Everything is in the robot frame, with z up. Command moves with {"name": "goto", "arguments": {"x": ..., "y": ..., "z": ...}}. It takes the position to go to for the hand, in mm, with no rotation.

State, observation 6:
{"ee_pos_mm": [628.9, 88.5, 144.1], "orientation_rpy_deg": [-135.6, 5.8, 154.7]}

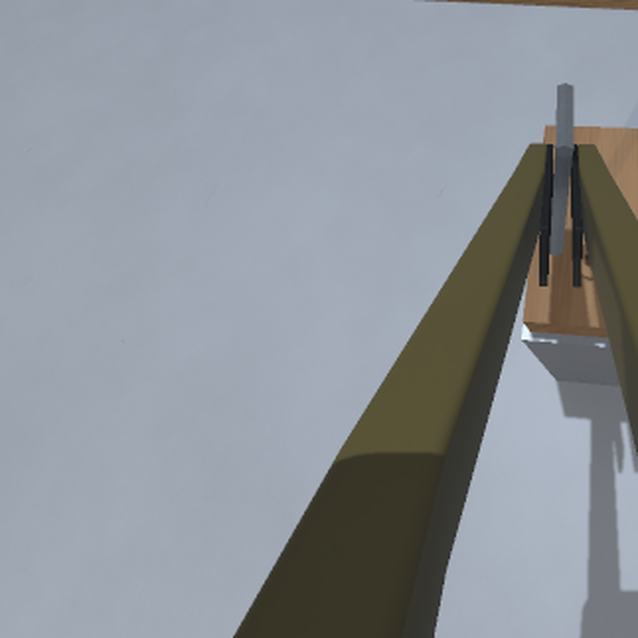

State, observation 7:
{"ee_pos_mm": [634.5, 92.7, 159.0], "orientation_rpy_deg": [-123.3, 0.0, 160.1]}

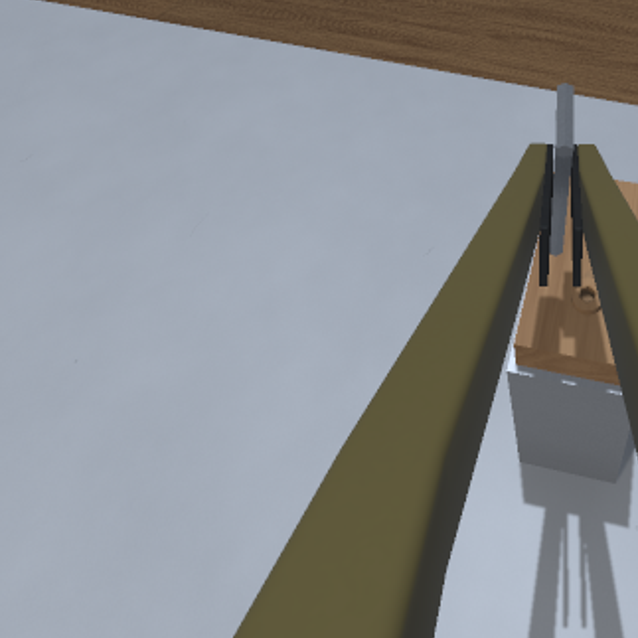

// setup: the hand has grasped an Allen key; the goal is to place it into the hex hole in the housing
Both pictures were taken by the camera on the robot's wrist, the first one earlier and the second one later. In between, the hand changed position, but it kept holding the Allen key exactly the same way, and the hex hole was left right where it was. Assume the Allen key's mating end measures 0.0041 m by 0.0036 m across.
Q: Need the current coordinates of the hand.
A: [634.5, 92.7, 159.0]
